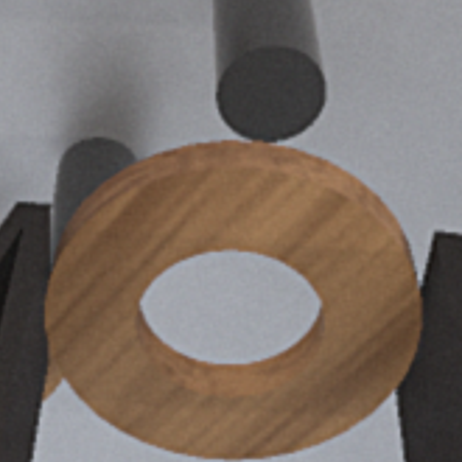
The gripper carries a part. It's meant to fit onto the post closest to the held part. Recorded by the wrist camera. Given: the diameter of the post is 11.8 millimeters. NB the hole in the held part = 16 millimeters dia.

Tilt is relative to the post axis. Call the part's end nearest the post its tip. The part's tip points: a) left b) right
b

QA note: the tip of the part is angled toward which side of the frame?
Right

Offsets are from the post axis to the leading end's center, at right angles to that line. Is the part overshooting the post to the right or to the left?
left

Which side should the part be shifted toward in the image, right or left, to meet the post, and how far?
Right, 5.3 mm

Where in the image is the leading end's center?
(229, 295)

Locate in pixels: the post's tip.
(271, 95)

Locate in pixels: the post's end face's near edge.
(268, 45)

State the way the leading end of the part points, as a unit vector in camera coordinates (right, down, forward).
[0.11, -0.63, 0.77]

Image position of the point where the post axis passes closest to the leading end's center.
(290, 289)
